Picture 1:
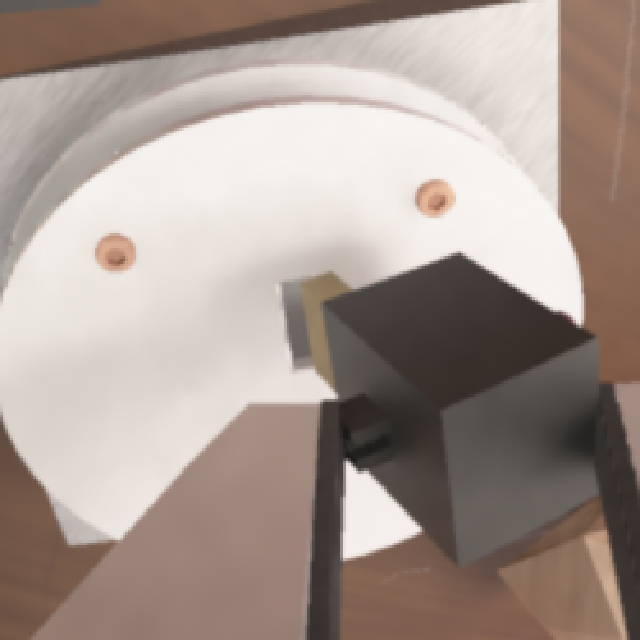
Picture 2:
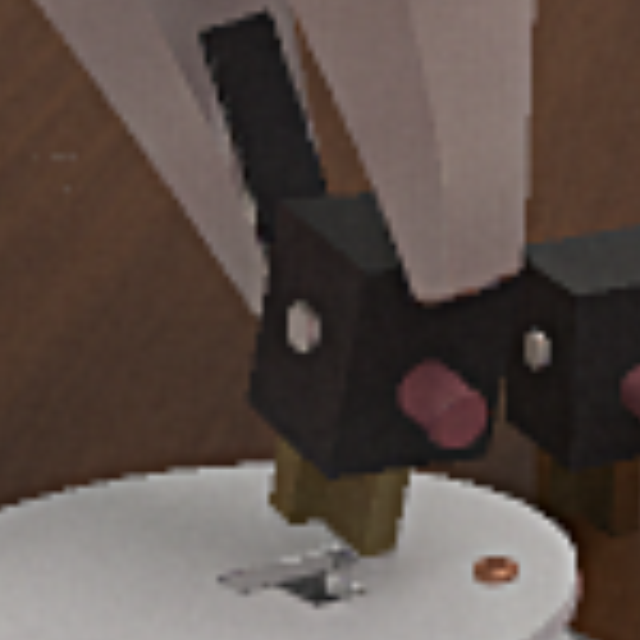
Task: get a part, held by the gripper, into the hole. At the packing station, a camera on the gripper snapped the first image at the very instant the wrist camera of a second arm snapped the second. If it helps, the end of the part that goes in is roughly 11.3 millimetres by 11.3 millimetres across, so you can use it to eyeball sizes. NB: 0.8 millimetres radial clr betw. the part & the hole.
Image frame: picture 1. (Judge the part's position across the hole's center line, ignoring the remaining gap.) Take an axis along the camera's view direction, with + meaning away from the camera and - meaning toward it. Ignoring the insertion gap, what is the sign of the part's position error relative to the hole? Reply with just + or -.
-
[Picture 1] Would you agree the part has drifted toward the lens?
Yes
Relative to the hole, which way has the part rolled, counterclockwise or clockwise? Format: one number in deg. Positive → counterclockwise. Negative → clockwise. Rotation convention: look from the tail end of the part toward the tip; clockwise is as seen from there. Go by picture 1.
0
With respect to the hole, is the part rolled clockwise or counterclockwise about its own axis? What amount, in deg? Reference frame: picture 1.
0°
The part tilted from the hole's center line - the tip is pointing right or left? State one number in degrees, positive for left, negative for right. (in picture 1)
17
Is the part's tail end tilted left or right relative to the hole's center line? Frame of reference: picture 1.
right
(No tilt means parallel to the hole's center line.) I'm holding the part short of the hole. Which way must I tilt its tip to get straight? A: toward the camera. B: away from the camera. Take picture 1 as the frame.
A
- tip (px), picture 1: [352, 309]
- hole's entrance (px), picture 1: [342, 318]
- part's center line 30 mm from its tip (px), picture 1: [516, 447]
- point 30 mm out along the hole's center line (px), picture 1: [412, 507]
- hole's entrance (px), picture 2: [307, 580]
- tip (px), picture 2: [347, 527]
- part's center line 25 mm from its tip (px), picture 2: [392, 293]
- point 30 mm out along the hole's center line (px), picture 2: [280, 277]
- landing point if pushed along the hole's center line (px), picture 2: [350, 570]
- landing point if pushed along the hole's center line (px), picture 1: [343, 286]
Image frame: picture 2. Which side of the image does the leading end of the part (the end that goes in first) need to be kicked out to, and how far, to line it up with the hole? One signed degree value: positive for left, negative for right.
-14°
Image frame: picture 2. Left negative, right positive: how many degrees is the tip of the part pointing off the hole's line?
-14°
